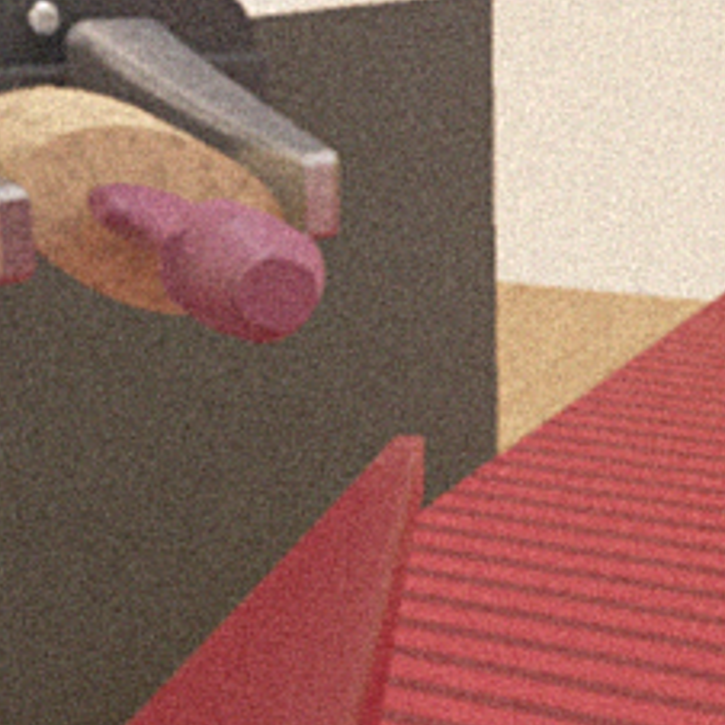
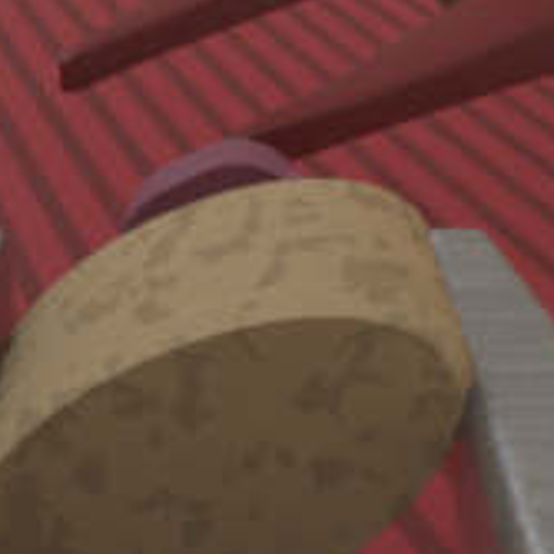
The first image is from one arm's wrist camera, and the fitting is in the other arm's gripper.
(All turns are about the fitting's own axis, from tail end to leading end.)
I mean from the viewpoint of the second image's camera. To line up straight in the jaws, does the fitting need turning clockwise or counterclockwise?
Clockwise

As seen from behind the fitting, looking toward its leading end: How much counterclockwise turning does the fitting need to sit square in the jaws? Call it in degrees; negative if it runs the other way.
-26

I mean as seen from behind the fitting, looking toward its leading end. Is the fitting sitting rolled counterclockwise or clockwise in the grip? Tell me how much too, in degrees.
Counterclockwise, 26°
